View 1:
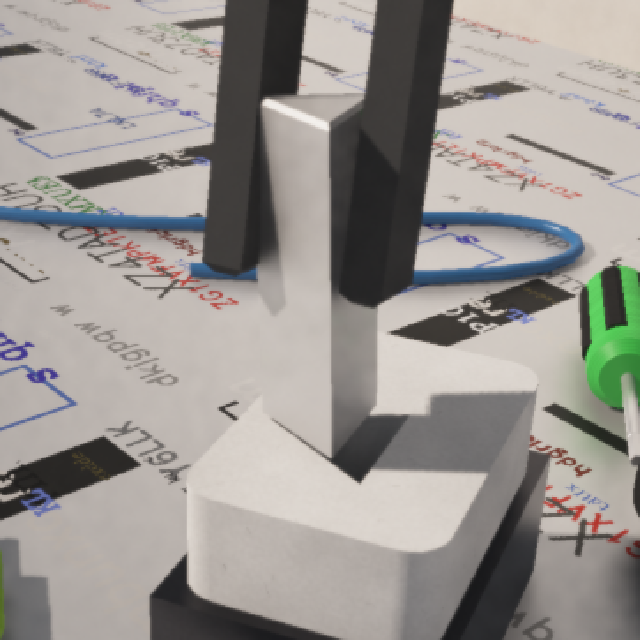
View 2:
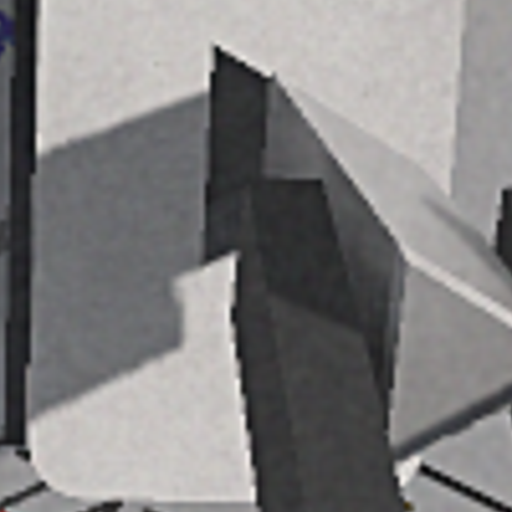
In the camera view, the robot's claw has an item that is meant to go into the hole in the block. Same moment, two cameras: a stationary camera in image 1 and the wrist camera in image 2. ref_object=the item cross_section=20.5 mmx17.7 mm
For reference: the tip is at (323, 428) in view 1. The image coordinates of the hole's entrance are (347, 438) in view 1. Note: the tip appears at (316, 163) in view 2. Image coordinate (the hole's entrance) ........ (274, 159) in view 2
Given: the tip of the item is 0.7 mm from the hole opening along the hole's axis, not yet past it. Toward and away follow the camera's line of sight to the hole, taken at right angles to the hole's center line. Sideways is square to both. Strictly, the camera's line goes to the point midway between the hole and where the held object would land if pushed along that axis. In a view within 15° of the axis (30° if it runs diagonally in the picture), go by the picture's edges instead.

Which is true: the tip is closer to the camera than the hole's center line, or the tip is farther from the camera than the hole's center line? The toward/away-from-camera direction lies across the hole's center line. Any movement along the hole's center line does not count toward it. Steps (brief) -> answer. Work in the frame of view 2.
View 2: tip at (316, 163), hole at (274, 159)
View 1: tip at (323, 428), hole at (347, 438)
Let g be the gap along the axis, d the offset away from view 2's camera, and s the offset to the right in view 2
s ≈ 3.9 mm
In view 2 it looks 2.3 mm out along the axis: 0.3 g + 0.95 d - 0.03 s = 2.3
In view 1 it looks 1.5 mm out along the axis: 0.85 g + 0.52 d - 0.07 s = 1.5
Solving: g = 0.7 mm, d = 2.3 mm
Answer: Farther

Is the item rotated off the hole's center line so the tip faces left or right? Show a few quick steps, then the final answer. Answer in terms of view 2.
Tip at (316, 163)
50 mm back along its center line: (433, 332)
If it were straight, that would be at (401, 331)
The difference has a component of 28.6 px right
At about 12.04 px/mm, that's 28.6 / 12.04 = 2.4 mm
Its back end leans asin(2.4 / 50) = 3° that way, so its tip points left
Answer: Left

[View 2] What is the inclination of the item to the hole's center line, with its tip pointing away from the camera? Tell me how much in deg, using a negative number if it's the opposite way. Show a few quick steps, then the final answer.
If it were straight, the item would be seen about 18° from end-on
It's seen about 20° from end-on
Its back end leans 20 - 18 = 2° farther from the camera, so its tip points closer to the camera
Answer: -2

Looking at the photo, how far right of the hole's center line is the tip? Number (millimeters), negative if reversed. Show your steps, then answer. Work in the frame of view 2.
Tip at (316, 163), hole at (274, 159)
Gap along the axis ≈ 0.7 mm
Pushed straight in, it lands at (315, 161)
Its miss has a component of 36.0 px right
Scale that way ≈ 9.24 px/mm
Offset = 36.0 / 9.24 = 3.9 mm
Answer: 3.9

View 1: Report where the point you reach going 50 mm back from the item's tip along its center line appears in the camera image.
(320, 151)

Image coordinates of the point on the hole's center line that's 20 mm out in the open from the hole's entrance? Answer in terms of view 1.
(353, 336)

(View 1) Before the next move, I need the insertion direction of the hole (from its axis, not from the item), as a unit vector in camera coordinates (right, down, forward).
[-0.07, 0.86, 0.50]

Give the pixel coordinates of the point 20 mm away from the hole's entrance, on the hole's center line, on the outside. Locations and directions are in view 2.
(299, 215)

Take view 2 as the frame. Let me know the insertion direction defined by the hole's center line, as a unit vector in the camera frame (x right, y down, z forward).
[0.06, -0.24, 0.97]

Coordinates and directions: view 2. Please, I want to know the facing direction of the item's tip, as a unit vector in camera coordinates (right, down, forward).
[0.01, -0.25, 0.97]

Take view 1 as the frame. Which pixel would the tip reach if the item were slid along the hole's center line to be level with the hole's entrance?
(323, 431)

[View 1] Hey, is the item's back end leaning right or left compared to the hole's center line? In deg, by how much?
Left, 3 degrees

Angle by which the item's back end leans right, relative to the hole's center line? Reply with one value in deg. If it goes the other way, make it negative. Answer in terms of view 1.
-3
